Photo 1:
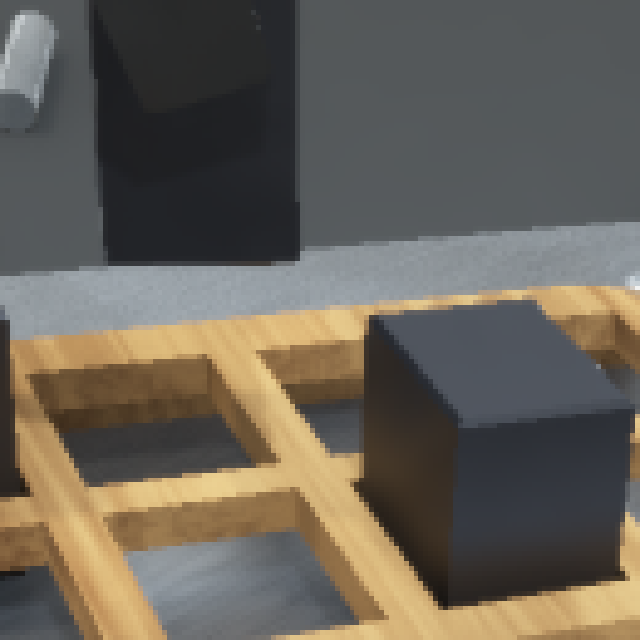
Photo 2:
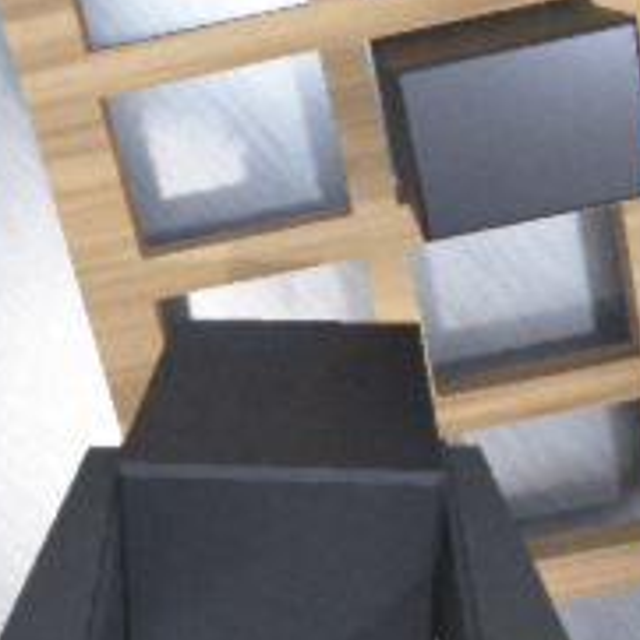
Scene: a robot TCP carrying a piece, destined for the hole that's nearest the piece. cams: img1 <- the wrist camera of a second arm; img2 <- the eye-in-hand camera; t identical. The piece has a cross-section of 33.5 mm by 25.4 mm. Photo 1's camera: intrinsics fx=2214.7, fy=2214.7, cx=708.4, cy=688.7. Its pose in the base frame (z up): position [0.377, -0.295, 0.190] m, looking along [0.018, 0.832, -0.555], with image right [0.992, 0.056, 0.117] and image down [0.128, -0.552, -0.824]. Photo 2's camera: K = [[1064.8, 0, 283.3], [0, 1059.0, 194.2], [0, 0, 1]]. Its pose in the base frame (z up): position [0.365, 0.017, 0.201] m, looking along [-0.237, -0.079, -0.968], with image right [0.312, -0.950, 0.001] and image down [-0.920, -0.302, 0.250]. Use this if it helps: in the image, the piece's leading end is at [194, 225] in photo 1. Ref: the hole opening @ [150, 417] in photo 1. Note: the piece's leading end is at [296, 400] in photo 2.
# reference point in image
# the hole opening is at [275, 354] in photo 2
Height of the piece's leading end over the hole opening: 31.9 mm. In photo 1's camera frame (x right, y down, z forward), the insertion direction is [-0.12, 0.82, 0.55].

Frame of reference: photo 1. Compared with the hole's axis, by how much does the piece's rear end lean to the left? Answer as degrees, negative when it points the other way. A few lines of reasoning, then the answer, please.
Leading end at [194, 225]
10 mm back along its center line: [192, 155]
If it were straight, that would be at [193, 156]
The difference has a component of 1.6 px to the left
At about 7.47 px/mm, that's 1.6 / 7.47 = 0.2 mm
Its rear end leans asin(0.2 / 10) = 1° that way, so its leading end points to the right
Answer: 1
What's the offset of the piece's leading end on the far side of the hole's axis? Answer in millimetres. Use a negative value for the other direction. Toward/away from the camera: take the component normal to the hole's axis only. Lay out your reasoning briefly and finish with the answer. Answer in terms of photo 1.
Photo 1: leading end at [194, 225], hole at [150, 417]
Photo 2: leading end at [296, 400], hole at [275, 354]
Let g be the gap along the axis, d the offset away from photo 1's camera, and s the offset to the right in photo 1
s ≈ 6.7 mm
In photo 1 it looks 26.8 mm out along the axis: 0.89 g + 0.47 d - 0.01 s = 26.8
In photo 2 it looks 3.2 mm across the axis (right is positive): -1.0 d + 0.04 s = 3.2
Solving: g = 31.7 mm, d = -2.9 mm
Answer: -2.9
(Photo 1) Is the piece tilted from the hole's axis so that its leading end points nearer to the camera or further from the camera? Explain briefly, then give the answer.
If it were straight, the piece would be seen about 67° from end-on
It's seen about 70° from end-on
Its rear end leans 70 - 67 = 3° further from the camera, so its leading end points nearer to the camera
Answer: Nearer
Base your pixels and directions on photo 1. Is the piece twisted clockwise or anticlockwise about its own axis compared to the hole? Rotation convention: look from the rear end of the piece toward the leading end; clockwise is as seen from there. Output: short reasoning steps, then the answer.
Across its leading end, its midline runs from [108, 225] to [279, 224]
Matched to the hole, that would run from [110, 232] to [276, 218]
So it's rolled about 12° clockwise
Answer: Clockwise
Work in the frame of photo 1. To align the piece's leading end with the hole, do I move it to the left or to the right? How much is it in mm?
Left, 6.7 mm
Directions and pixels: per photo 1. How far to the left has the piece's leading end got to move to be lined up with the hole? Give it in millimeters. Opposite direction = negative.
6.7
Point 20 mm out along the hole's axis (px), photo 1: [147, 293]
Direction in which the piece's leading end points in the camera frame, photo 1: [-0.08, 0.85, 0.51]
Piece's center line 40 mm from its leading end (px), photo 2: [279, 572]
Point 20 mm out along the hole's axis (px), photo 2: [274, 406]
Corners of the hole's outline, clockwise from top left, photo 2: [152, 301], [362, 257], [394, 407], [191, 447]
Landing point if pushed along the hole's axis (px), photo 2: [294, 318]
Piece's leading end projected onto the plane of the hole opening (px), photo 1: [197, 427]
